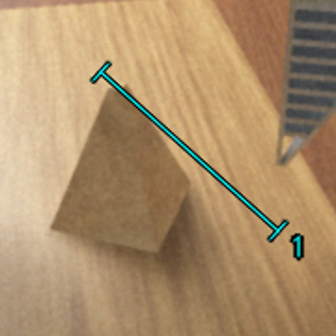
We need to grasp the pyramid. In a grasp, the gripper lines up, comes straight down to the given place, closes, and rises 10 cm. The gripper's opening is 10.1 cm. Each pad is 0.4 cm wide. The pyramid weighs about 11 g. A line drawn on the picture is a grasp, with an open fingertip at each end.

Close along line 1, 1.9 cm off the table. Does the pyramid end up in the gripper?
No
